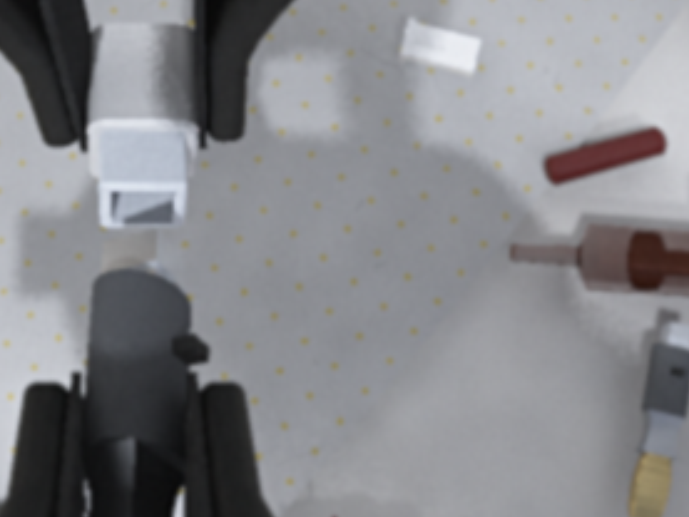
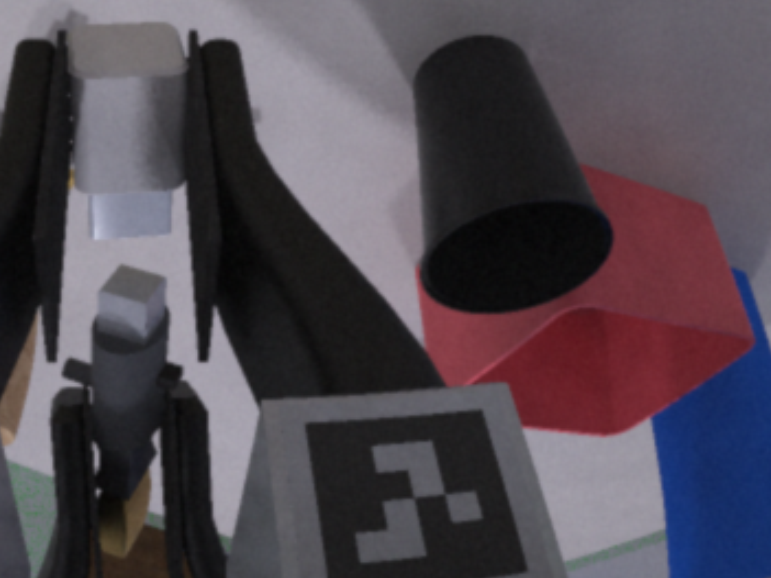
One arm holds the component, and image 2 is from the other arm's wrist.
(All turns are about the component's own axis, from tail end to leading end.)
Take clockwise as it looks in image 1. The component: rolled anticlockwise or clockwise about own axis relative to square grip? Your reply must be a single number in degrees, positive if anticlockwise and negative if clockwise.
29
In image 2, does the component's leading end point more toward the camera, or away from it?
Toward
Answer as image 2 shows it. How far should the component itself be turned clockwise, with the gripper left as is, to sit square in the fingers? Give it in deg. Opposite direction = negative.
-29
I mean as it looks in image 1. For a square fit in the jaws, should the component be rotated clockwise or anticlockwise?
Clockwise
